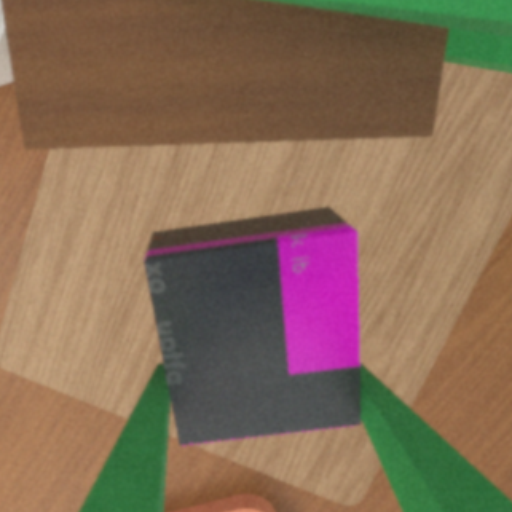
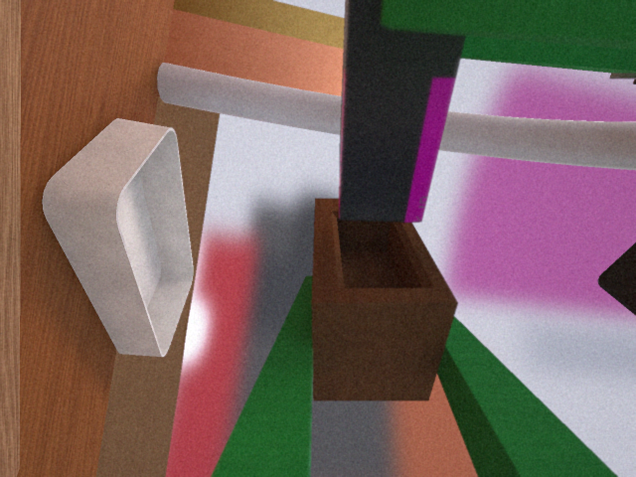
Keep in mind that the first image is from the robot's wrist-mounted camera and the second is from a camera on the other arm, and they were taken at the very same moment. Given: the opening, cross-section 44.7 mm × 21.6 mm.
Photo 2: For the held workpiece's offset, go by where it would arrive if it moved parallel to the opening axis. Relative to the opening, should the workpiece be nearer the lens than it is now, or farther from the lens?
Farther
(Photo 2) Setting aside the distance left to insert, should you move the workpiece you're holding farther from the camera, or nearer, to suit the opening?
Farther
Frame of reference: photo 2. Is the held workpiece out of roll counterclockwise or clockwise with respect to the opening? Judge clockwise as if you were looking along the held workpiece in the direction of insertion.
clockwise
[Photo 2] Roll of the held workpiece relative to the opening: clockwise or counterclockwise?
clockwise
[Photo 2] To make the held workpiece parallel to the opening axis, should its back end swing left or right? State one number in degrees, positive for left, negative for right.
1.1
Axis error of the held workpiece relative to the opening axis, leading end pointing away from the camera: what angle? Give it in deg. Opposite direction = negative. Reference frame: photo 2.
6.3
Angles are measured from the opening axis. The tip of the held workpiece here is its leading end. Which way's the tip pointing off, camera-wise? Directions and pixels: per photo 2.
Away from the camera.
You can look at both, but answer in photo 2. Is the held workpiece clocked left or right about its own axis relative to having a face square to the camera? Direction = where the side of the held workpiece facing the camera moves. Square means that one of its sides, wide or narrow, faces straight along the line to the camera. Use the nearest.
right
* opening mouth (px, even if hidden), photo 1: x=243, y=133
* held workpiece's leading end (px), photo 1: x=243, y=229
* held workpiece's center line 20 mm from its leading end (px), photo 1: x=252, y=312
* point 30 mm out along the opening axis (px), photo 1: x=242, y=275
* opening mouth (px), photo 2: x=372, y=241
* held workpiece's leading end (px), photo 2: x=372, y=184
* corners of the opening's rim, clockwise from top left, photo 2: x=336, y=213, x=391, y=213, x=424, y=283, x=344, y=283
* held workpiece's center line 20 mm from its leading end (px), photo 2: x=380, y=113
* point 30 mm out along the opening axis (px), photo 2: x=381, y=150
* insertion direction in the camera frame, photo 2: [0.00, 0.86, 0.51]
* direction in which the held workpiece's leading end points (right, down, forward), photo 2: [0.00, 0.80, 0.60]
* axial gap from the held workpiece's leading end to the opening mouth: 20.1 mm
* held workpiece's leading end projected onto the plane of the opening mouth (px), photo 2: x=367, y=242
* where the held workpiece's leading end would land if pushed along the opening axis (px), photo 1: x=244, y=132
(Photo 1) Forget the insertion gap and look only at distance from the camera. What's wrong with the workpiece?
Too far from the camera.
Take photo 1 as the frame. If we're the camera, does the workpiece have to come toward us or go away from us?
toward us
